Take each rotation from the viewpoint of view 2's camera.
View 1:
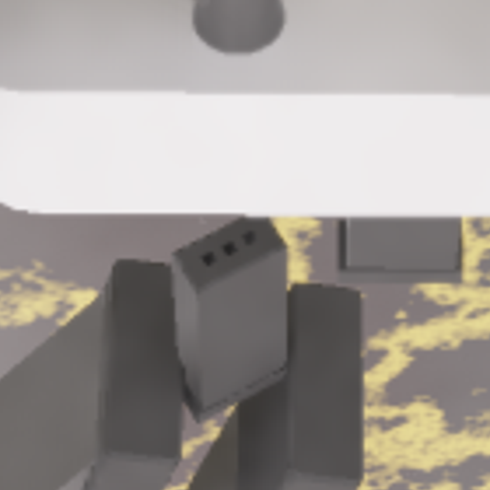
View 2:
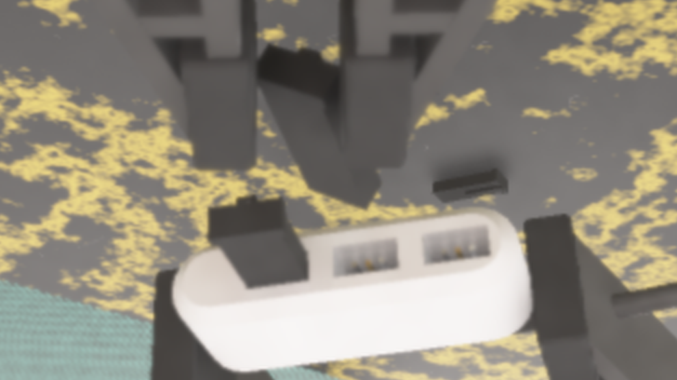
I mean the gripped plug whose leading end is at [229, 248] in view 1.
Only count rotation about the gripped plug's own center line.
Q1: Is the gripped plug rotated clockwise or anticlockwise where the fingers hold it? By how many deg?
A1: clockwise, 31°

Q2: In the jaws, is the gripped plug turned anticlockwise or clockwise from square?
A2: clockwise
